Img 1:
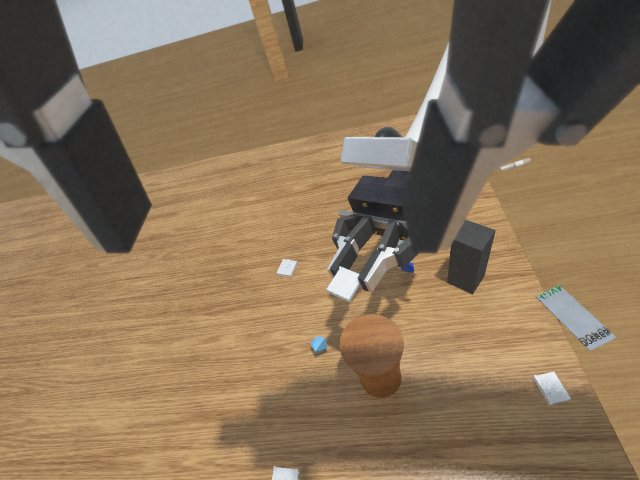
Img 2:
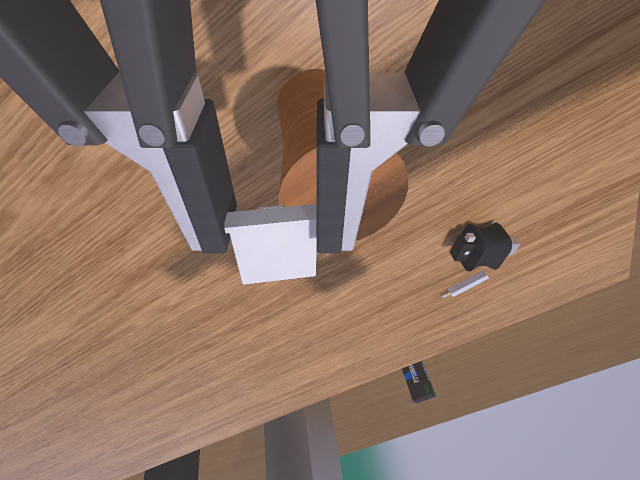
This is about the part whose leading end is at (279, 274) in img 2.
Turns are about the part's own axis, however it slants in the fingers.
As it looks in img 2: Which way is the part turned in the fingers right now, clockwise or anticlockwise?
Anticlockwise

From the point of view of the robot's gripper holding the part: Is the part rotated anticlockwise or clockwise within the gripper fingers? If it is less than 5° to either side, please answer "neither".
Anticlockwise

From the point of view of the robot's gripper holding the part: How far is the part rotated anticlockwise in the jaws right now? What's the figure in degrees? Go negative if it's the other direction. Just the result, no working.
9

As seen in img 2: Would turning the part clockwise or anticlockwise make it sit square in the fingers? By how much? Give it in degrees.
9° clockwise
